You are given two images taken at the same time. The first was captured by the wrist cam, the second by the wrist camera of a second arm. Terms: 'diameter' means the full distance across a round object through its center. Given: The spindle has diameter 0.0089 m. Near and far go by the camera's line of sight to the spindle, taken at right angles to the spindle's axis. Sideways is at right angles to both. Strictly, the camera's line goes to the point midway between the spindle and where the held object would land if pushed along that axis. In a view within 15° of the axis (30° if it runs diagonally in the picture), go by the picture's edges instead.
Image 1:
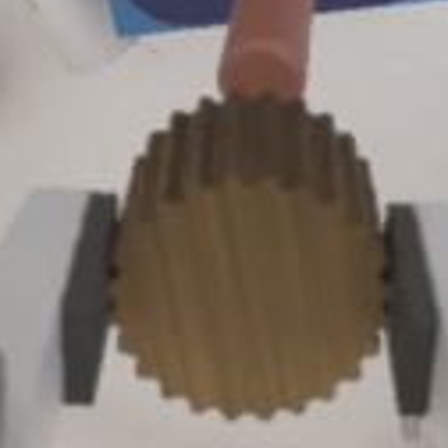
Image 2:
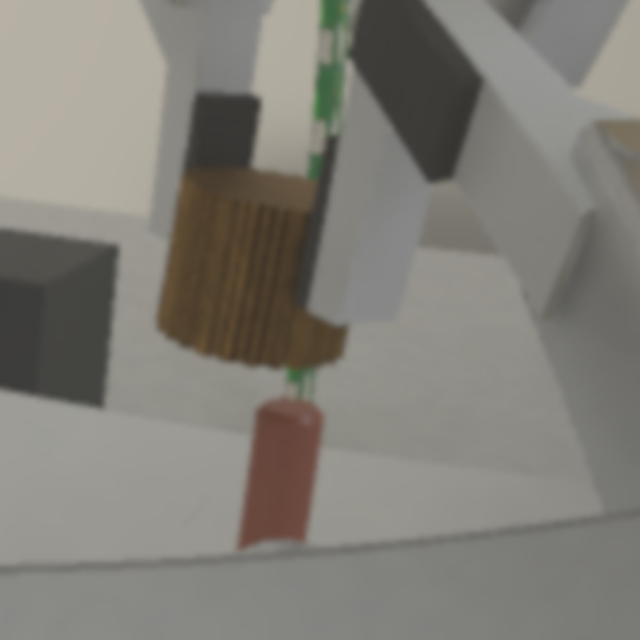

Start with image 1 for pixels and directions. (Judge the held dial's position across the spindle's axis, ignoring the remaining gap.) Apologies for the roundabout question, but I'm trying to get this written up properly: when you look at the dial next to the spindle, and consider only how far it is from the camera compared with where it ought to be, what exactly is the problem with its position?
It's too far from the camera
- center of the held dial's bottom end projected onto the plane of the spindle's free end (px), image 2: (240, 414)
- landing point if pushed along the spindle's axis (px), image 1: (258, 155)
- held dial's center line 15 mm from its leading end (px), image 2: (272, 218)

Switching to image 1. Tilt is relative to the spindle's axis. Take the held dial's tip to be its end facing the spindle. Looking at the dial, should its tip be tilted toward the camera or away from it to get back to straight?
toward

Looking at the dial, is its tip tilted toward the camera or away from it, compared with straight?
away
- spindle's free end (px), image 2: (291, 406)
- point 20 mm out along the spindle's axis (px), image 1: (244, 180)
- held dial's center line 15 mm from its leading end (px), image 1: (249, 283)

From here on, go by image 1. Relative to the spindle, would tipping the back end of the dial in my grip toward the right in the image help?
No

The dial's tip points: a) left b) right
a
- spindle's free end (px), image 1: (261, 83)
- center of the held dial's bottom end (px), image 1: (251, 203)
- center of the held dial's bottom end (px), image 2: (249, 338)

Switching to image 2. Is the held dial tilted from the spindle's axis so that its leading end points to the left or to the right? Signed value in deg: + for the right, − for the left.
-4.8
